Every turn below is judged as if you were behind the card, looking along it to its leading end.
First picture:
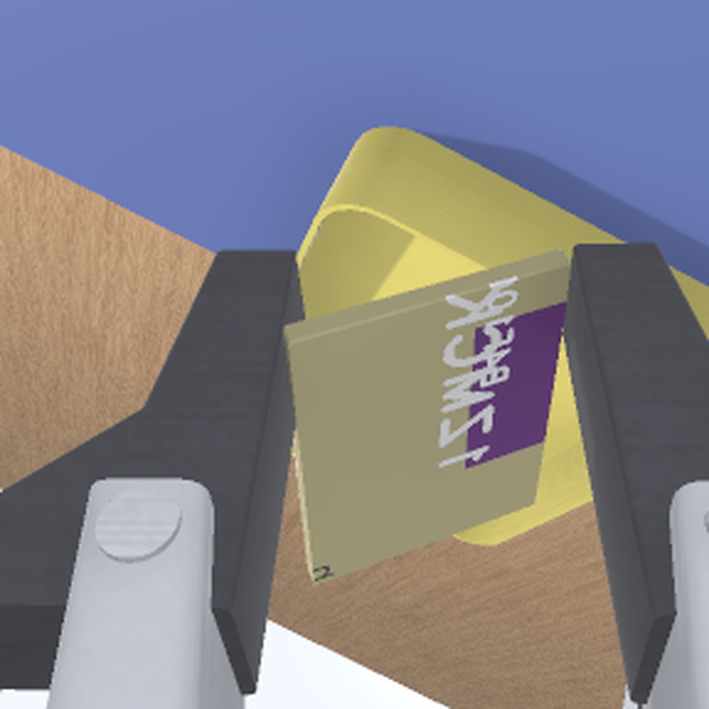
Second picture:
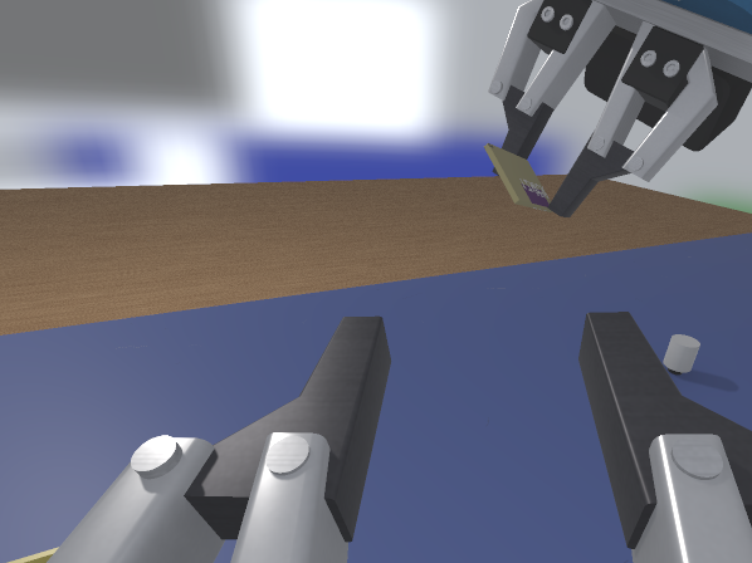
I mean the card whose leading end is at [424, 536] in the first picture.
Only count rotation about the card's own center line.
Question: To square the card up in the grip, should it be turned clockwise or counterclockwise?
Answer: Clockwise
